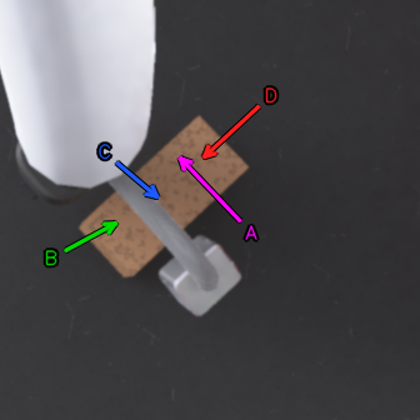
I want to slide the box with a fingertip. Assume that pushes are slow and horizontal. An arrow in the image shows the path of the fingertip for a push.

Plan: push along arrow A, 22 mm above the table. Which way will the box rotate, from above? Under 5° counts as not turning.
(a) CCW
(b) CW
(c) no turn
a
